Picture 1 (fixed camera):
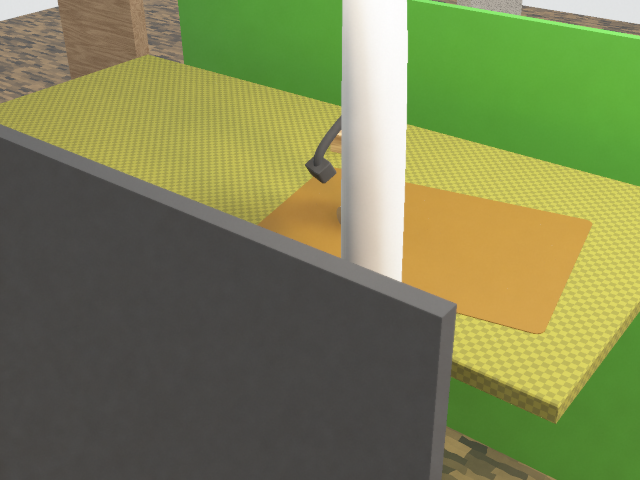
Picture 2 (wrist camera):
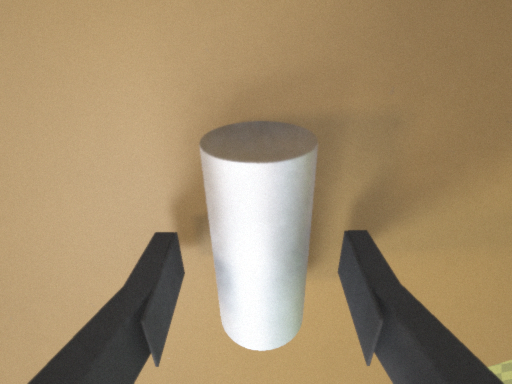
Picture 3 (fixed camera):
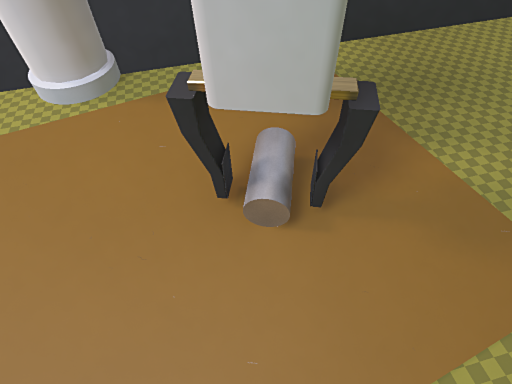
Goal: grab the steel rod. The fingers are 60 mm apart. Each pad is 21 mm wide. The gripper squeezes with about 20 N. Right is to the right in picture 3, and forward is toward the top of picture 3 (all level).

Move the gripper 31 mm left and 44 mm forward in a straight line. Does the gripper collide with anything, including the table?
Yes
